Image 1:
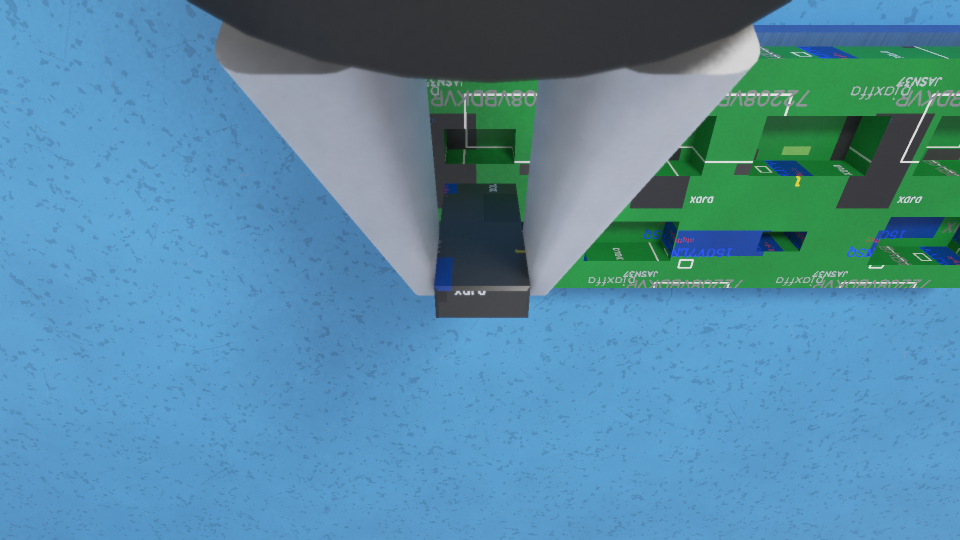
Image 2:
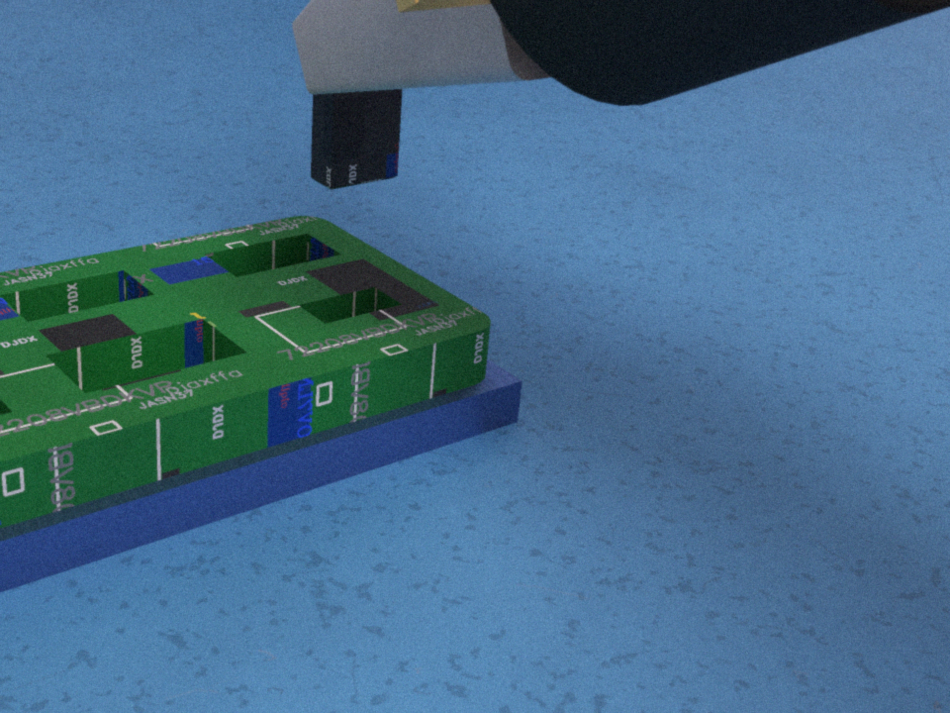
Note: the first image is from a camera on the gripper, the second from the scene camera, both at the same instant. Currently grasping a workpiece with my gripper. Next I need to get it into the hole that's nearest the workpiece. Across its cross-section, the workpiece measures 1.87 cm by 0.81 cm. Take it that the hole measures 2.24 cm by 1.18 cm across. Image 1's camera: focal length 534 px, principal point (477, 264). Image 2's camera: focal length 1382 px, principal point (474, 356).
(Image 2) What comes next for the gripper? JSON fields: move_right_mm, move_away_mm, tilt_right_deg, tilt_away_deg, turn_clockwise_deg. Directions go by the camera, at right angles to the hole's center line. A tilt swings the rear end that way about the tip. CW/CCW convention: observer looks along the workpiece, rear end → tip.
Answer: {"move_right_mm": 0.5, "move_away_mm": -0.7, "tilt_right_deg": 0, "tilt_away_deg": 0, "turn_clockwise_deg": 0}
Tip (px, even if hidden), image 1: (480, 195)
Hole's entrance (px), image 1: (479, 146)
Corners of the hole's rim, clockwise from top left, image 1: (443, 128), (515, 128), (514, 164), (445, 164)
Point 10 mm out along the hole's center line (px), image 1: (479, 159)
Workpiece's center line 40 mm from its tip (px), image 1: (481, 285)
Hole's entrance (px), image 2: (350, 304)
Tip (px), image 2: (354, 179)
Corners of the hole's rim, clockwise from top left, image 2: (298, 305), (374, 287), (402, 304), (325, 323)
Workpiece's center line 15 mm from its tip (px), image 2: (356, 116)
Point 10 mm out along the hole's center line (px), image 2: (352, 266)
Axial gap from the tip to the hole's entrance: 31.5 mm
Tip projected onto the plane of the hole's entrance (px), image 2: (348, 303)
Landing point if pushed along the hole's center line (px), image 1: (479, 149)
